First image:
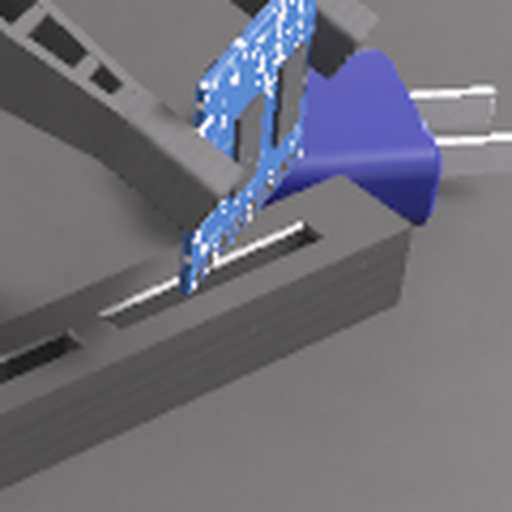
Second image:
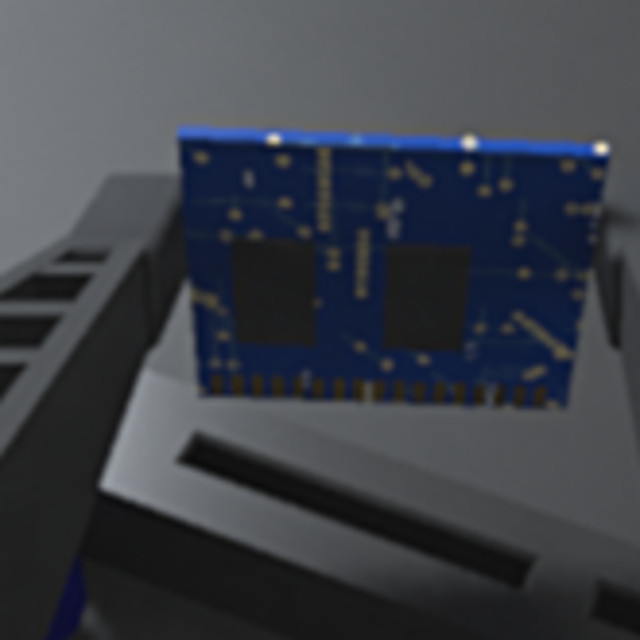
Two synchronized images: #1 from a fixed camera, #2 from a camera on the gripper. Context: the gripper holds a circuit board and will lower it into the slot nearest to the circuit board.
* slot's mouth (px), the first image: [213, 274]
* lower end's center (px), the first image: [240, 225]
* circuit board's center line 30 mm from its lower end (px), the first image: [256, 53]
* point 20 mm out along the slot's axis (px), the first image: [230, 164]
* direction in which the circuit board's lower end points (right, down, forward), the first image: [0.04, 0.78, 0.63]
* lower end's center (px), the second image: [383, 398]
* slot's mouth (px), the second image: [353, 508]
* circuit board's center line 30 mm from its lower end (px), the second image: [392, 188]
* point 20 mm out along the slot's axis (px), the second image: [348, 381]
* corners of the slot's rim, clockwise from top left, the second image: [197, 435], [534, 559], [522, 587], [180, 460]
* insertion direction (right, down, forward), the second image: [-0.02, 0.77, 0.64]
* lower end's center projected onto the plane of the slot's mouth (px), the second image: [384, 477]
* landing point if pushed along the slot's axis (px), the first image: [228, 295]

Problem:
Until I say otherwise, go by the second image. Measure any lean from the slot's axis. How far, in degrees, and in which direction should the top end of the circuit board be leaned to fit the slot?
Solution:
2° to the left

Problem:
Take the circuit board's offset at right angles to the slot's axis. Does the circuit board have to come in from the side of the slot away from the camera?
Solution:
Yes

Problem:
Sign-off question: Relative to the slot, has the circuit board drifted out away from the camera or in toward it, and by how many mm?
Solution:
Out away from the camera, 4 mm

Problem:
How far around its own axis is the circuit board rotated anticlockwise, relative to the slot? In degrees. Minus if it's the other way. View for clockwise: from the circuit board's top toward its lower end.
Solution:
+23

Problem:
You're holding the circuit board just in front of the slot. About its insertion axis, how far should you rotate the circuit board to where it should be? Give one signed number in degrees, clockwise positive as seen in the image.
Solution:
+23°

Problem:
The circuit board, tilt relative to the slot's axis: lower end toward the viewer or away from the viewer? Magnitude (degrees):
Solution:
away, 3°

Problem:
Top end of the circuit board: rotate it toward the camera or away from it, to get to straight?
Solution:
Away

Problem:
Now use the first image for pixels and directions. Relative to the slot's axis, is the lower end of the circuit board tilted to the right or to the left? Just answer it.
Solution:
right

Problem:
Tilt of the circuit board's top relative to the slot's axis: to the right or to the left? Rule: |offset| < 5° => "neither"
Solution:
neither
